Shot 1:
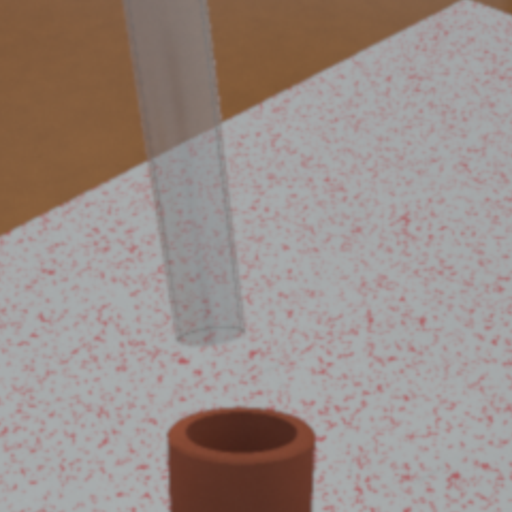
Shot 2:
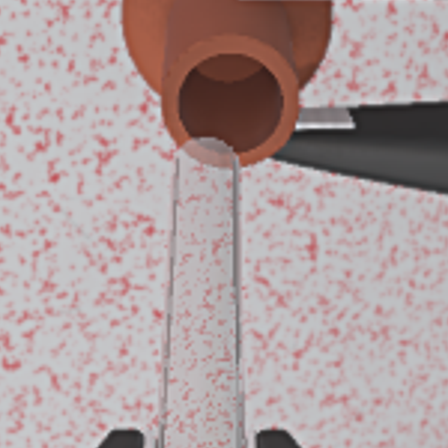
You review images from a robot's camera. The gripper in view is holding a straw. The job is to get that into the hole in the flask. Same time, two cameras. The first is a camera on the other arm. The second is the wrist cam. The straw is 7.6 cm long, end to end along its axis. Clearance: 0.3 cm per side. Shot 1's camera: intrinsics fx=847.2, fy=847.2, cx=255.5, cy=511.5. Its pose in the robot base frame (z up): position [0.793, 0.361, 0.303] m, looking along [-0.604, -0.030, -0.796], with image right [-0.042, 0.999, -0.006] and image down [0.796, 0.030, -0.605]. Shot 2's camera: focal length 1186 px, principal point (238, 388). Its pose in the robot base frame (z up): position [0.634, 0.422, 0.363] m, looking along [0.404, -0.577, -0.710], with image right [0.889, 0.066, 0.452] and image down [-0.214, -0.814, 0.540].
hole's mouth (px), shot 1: (241, 431)
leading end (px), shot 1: (210, 336)
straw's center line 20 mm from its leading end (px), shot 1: (189, 181)
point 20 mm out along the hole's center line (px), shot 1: (242, 286)
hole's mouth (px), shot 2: (230, 105)
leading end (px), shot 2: (205, 167)
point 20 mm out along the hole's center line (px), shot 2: (232, 162)
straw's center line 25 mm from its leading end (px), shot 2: (203, 274)
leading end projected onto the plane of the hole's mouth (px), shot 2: (206, 131)
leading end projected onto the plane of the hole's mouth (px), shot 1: (211, 421)

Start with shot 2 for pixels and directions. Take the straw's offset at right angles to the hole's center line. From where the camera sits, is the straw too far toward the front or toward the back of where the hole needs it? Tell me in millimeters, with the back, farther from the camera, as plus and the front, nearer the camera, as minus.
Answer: +4.2 mm

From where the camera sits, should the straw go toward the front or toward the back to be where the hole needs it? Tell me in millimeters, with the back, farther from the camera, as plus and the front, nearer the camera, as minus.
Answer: -4.2 mm

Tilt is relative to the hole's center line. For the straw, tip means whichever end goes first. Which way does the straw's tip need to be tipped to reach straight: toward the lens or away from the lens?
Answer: Away from the lens, by 7°.

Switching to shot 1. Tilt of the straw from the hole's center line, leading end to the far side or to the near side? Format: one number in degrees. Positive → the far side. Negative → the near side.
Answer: -1

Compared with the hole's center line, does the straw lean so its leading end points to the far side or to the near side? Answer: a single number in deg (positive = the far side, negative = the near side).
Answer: -1
